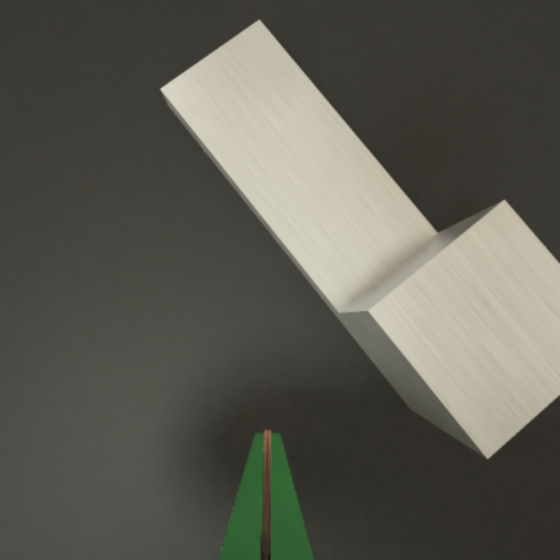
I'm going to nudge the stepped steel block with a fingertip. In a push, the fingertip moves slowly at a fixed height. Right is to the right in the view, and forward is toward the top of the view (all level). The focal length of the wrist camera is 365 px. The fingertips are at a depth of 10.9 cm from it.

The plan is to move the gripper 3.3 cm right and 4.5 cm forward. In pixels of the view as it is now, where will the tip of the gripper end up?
(373, 296)

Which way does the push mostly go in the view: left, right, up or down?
up

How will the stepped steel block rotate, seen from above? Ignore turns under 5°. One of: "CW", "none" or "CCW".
none
